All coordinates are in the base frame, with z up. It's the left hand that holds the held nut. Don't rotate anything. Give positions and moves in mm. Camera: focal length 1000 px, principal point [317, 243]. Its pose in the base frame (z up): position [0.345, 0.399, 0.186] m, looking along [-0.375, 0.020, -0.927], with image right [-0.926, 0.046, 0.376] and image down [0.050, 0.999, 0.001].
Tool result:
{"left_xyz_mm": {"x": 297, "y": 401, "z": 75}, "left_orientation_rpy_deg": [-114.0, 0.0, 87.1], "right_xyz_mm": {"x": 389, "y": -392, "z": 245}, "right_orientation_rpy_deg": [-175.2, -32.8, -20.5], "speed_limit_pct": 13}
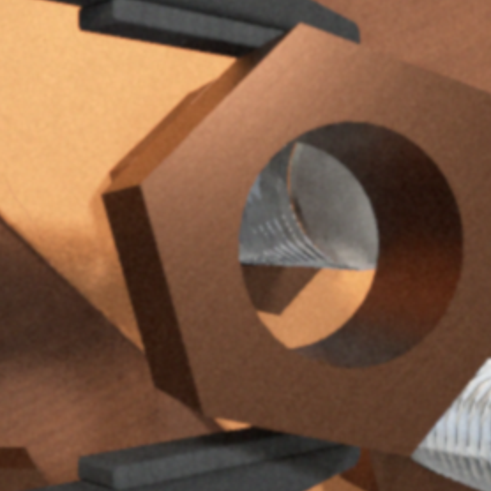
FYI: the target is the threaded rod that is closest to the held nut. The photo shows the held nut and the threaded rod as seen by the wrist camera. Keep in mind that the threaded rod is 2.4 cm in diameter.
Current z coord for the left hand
75

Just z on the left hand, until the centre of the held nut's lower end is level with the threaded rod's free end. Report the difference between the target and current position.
{"x": 0, "y": 0, "z": -9}
